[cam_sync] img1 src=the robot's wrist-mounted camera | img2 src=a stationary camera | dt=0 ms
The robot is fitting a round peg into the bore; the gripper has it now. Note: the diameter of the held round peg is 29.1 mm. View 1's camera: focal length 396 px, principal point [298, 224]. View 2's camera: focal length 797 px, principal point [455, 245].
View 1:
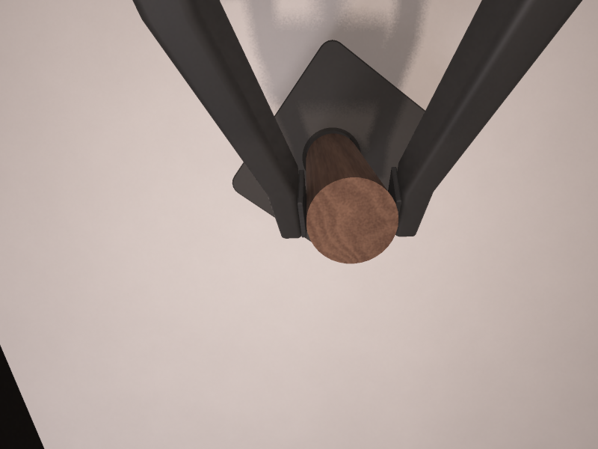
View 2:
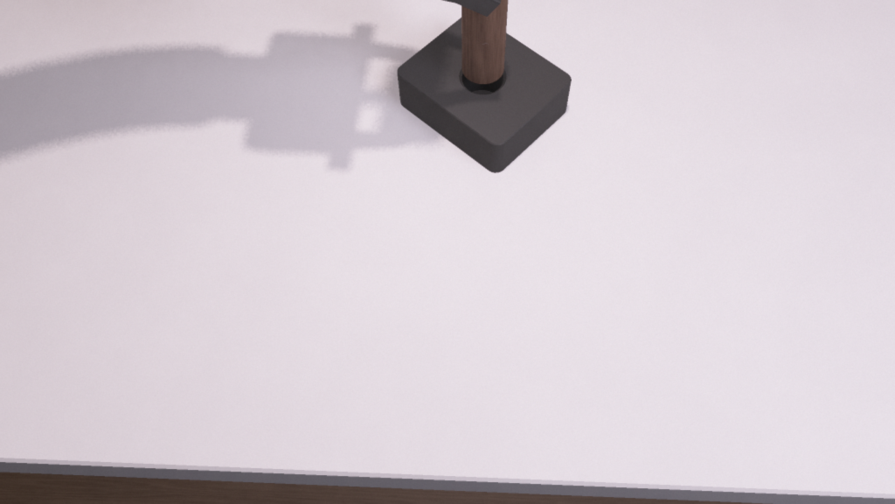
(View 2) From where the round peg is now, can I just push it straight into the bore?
Yes. It's lined up and straight, so guide it straight in.
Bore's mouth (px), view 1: [331, 157]
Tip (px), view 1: [332, 160]
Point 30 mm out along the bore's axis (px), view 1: [335, 169]
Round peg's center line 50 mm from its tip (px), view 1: [340, 184]
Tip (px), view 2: [482, 67]
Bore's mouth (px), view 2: [482, 76]
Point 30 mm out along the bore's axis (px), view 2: [483, 45]
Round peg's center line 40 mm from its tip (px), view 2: [484, 25]
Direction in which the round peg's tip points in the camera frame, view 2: [0.01, 0.49, 0.87]
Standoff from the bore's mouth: 8.7 mm
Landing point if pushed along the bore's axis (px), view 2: [482, 76]
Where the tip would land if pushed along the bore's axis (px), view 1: [331, 157]
